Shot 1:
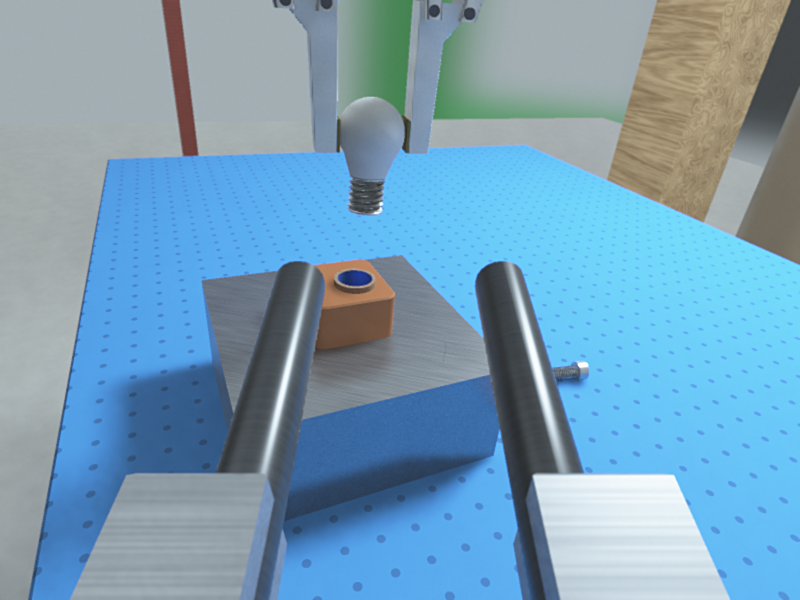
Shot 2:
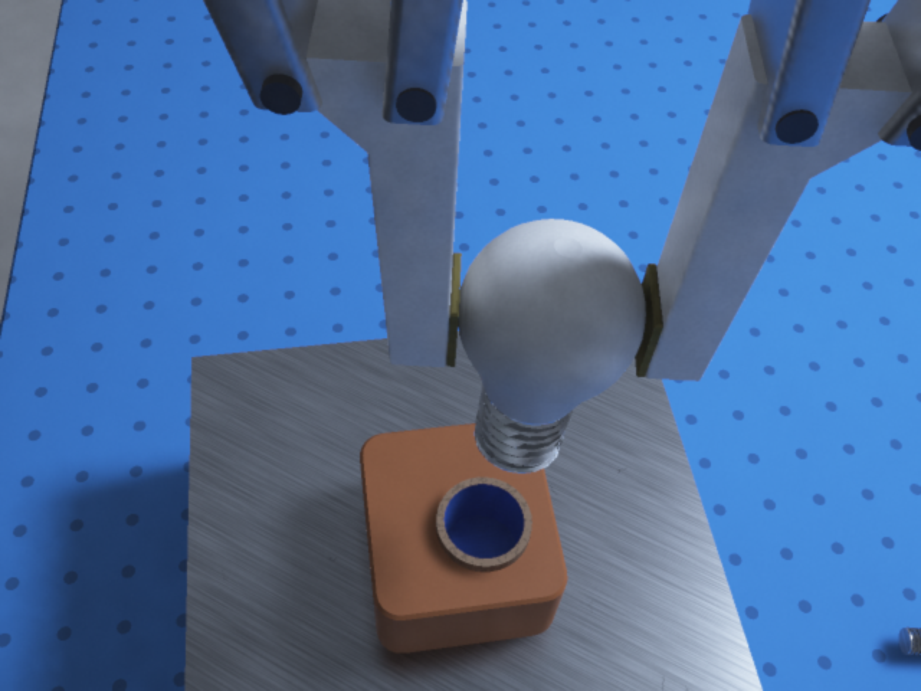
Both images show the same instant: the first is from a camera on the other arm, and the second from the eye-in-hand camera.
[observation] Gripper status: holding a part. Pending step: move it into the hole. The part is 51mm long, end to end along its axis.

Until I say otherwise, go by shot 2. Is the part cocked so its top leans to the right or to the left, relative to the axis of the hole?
right
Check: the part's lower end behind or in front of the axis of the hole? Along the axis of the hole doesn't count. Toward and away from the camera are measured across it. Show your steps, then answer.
Shot 2: bottom at [516, 437], hole at [484, 520]
Shot 1: bottom at [364, 211], hole at [355, 278]
Let g be the gap along the axis, d the offset away from shot 2's camera, and s the offset to the right in shot 2
s ≈ 3.6 mm
In shot 2 it looks 16.2 mm out along the axis: 0.41 g + 0.91 d - 0.02 s = 16.2
In shot 1 it looks 32.0 mm out along the axis: 0.88 g + 0.47 d + 0.02 s = 32.0
Solving: g = 35.2 mm, d = 2.0 mm
Answer: behind
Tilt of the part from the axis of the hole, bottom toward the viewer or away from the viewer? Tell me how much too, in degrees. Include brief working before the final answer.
If it were straight, the part would be seen about 30° from end-on
It's seen about 35° from end-on
Its top leans 35 - 30 = 5° away from the viewer, so its bottom points toward the viewer
Answer: 5 degrees toward
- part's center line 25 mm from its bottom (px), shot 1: [369, 157]
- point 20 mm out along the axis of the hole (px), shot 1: [356, 241]
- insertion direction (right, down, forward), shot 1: [-0.07, 0.86, 0.50]
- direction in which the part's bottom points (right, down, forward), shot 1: [-0.11, 0.90, 0.42]
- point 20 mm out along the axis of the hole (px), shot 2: [490, 479]
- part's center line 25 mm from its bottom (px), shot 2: [539, 355]
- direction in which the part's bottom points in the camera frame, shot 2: [-0.10, 0.64, 0.76]
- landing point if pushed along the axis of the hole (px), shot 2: [501, 515]
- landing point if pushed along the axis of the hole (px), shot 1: [362, 276]
